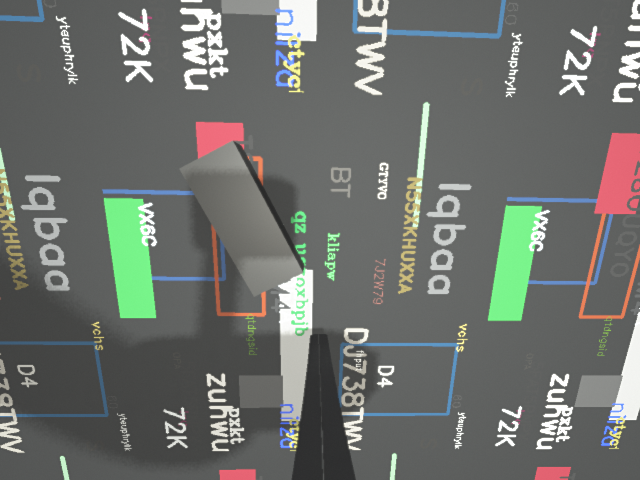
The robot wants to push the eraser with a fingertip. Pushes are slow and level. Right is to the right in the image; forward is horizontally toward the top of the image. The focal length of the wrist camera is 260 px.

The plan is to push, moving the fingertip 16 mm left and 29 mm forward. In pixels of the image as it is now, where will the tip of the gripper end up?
[278, 272]

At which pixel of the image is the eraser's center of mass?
[247, 221]

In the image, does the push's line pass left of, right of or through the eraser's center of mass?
Through it

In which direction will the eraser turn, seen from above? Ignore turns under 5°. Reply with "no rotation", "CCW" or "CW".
no rotation

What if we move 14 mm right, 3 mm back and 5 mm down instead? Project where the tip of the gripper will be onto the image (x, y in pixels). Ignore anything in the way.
[350, 339]

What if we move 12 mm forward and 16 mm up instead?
[319, 333]

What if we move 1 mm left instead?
[316, 340]
